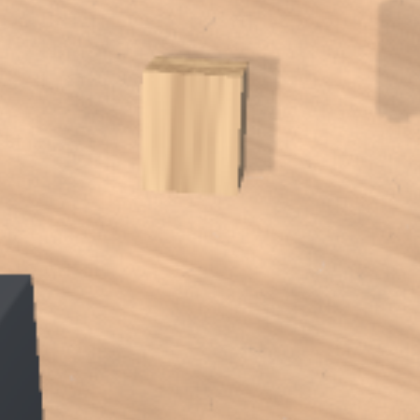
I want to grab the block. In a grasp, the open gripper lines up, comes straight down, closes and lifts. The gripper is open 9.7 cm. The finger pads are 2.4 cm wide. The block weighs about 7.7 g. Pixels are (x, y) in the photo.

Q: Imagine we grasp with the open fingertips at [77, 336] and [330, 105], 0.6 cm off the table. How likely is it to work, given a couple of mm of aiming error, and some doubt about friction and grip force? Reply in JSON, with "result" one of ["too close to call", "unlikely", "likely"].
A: {"result": "unlikely"}
